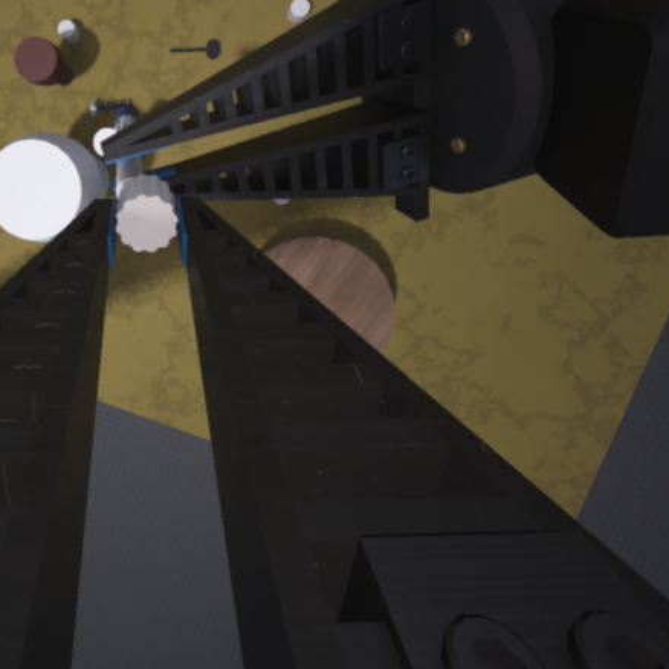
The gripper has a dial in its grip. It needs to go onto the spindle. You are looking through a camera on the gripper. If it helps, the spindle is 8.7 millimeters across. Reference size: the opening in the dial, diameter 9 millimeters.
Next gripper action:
Swing the dial's back end 2° right and 5° farther from the camera, pivoting on its leading end. Shift the dial 4.2 mm left and 2.0 mm closer to the camera. Then guide it straight on.
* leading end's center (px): (146, 199)
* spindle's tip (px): (131, 191)
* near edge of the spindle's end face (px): (129, 177)
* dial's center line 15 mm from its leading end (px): (146, 219)
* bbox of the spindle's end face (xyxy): [116, 177, 145, 204]
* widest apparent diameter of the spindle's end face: 30 px
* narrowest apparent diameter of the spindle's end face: 27 px
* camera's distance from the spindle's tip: 13.4 cm
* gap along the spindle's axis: 2.7 mm
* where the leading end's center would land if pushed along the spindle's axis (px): (145, 196)
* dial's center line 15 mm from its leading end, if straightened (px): (149, 223)
